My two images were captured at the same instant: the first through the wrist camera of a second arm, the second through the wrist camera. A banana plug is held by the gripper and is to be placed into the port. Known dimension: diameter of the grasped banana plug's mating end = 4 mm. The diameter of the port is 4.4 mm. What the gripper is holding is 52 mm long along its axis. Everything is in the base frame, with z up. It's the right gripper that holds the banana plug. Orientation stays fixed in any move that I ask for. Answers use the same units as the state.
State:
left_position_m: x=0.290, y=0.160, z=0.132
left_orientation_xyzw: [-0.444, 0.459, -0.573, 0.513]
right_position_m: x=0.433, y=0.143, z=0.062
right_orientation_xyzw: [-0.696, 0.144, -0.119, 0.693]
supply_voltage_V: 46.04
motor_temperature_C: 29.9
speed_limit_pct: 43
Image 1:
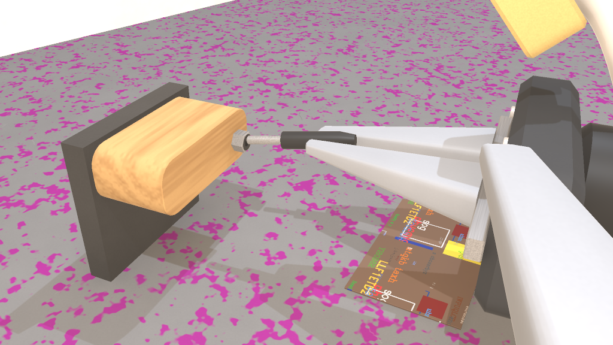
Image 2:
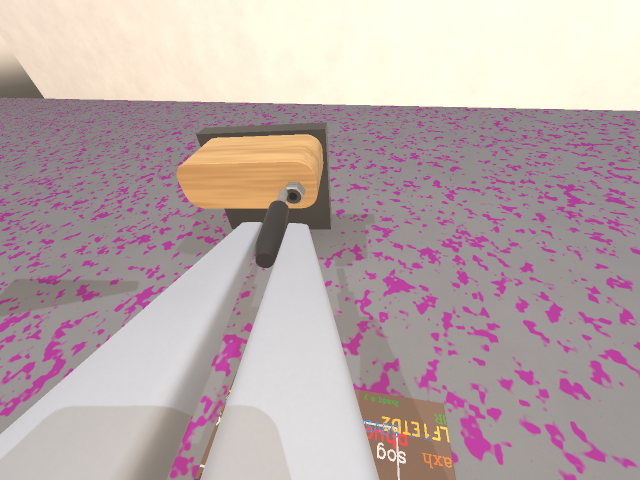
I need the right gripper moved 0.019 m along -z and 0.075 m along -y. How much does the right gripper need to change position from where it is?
x=0.000, y=-0.075, z=-0.019
